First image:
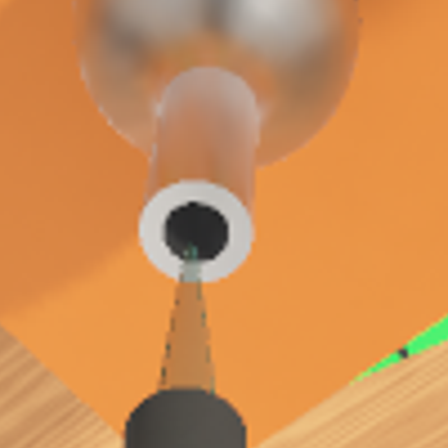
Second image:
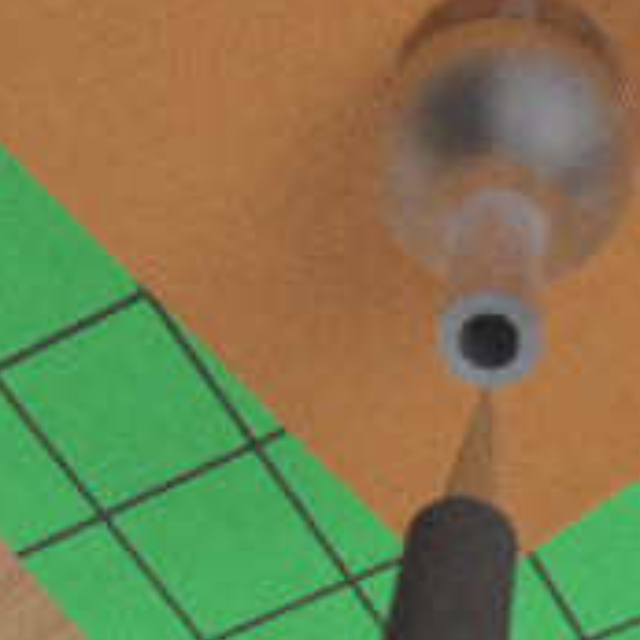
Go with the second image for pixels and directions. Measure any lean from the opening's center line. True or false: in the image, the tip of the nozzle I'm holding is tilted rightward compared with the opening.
True
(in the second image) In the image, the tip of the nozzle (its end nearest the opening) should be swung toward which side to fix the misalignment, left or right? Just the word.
left
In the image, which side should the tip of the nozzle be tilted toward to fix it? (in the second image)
Left
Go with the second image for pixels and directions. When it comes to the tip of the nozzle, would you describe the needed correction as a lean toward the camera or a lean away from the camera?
Toward
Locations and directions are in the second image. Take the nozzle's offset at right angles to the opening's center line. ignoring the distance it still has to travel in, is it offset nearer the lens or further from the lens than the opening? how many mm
further from the lens, 2.1 mm
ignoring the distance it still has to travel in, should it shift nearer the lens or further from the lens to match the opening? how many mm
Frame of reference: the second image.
nearer the lens, 2.1 mm
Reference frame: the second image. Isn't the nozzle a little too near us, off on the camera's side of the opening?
No
